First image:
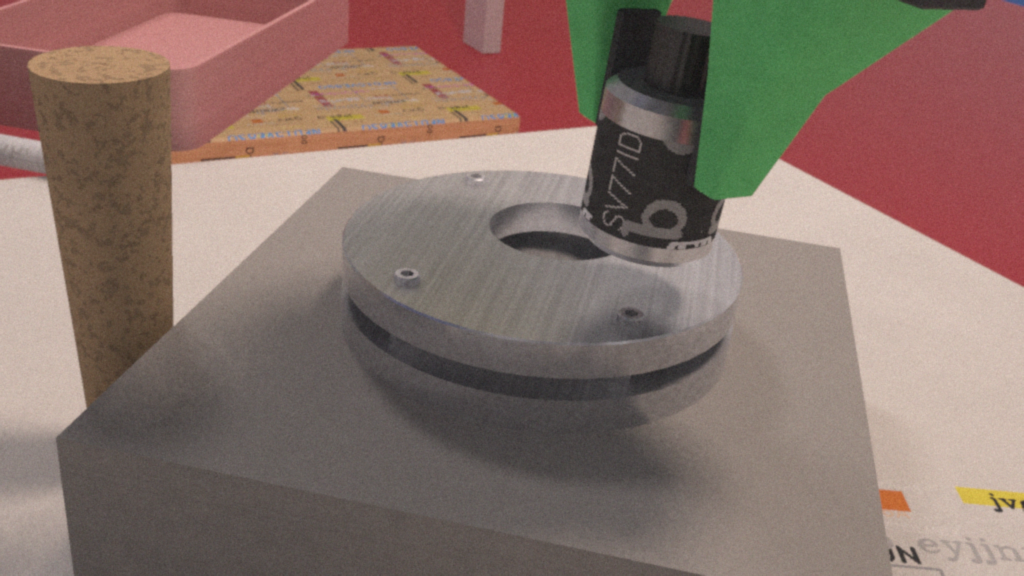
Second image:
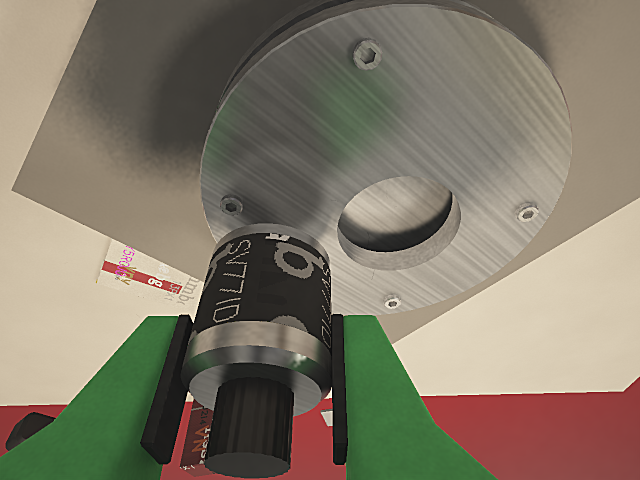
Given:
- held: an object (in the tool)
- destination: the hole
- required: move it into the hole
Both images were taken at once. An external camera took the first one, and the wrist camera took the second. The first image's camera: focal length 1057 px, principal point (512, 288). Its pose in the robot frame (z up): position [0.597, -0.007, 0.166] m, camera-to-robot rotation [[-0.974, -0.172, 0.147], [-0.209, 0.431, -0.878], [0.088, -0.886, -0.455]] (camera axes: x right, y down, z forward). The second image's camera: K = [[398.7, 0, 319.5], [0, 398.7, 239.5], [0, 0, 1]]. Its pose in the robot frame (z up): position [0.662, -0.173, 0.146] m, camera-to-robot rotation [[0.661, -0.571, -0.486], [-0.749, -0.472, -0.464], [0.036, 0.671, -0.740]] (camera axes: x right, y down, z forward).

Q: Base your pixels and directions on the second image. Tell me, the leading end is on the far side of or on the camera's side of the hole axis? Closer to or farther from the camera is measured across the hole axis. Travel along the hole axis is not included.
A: camera's side

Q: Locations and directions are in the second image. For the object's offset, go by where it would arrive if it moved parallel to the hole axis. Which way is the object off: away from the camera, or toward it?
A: toward

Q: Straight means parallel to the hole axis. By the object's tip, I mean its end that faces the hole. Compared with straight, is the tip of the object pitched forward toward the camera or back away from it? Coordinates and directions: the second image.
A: The tip is pitched forward toward the camera.

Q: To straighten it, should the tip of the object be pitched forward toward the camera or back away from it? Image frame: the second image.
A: The tip should be pitched back away from the camera.

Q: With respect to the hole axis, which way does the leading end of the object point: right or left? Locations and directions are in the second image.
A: right

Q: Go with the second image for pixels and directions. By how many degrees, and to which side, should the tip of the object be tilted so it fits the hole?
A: 3° to the left

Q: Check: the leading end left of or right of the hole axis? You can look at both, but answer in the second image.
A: left

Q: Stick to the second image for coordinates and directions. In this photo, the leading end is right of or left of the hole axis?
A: left

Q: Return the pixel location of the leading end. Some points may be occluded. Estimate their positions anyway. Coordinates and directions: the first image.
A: (643, 240)

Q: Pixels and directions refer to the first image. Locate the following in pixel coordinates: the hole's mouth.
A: (558, 229)

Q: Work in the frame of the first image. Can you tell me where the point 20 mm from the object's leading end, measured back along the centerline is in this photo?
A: (664, 150)

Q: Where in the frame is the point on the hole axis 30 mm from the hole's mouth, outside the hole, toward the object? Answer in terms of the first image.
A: (573, 108)

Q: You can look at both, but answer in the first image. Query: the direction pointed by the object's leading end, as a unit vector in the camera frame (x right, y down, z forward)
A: [-0.15, 0.87, 0.46]

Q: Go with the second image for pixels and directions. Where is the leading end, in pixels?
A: (272, 260)

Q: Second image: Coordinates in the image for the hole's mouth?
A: (398, 228)

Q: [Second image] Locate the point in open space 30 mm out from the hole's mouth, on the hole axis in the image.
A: (423, 318)

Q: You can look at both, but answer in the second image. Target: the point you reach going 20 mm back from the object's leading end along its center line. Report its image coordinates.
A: (263, 331)

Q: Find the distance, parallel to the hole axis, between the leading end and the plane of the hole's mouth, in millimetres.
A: 12.2 mm

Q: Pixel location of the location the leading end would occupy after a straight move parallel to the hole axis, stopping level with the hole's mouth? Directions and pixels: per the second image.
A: (274, 227)

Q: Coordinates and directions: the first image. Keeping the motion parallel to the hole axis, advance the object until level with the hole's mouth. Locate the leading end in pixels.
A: (635, 291)

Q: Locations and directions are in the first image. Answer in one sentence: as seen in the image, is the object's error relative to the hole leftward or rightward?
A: Its error is rightward.

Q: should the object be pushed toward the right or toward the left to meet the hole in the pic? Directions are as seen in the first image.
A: toward the left
